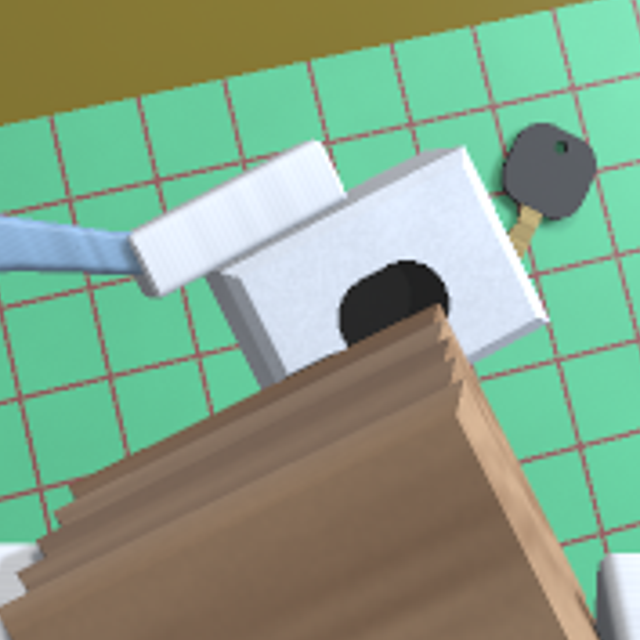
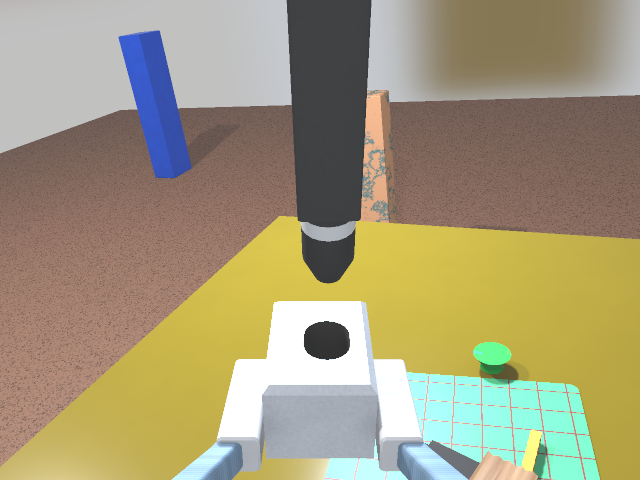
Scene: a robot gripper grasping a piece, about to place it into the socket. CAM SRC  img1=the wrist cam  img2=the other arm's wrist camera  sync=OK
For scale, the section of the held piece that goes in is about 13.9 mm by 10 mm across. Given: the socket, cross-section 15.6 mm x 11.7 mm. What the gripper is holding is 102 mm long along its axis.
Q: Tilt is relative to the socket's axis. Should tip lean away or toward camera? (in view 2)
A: toward
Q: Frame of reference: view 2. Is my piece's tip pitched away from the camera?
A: Yes.
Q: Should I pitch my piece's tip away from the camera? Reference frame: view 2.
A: No.
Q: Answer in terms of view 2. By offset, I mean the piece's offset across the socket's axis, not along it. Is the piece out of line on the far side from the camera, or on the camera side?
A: On the camera side, 16.6 mm.
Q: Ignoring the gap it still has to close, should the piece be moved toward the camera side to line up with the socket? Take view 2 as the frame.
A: No
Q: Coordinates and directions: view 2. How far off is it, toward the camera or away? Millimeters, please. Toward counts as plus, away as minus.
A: +16.6 mm
